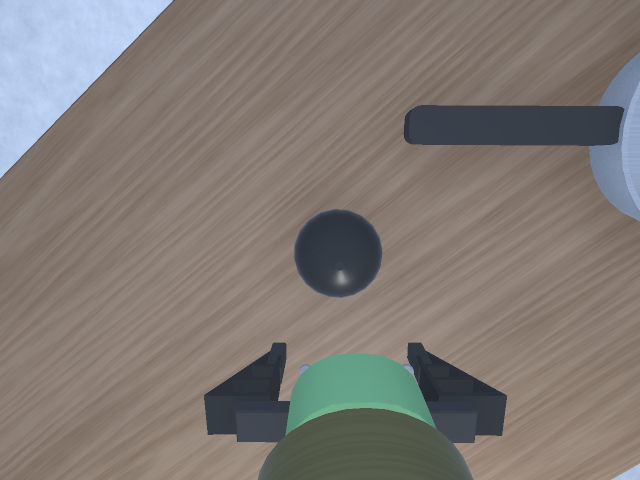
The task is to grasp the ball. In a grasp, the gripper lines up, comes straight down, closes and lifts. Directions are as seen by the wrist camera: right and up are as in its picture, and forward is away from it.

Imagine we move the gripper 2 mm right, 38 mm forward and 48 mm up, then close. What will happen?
It slips out of the fingers as they lift.

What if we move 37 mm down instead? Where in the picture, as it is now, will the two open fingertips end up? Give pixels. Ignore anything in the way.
[286, 424] and [407, 425]

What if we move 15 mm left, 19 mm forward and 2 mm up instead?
[263, 336] and [372, 335]

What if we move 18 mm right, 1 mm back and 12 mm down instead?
[322, 374] and [443, 374]

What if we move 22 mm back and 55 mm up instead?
[281, 241] and [420, 240]

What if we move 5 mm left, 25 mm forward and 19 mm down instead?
[282, 370] and [388, 370]

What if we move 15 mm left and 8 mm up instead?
[257, 335] and [377, 334]

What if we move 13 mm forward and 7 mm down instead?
[288, 355] and [401, 355]

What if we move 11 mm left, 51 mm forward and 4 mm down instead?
[277, 330] and [370, 330]
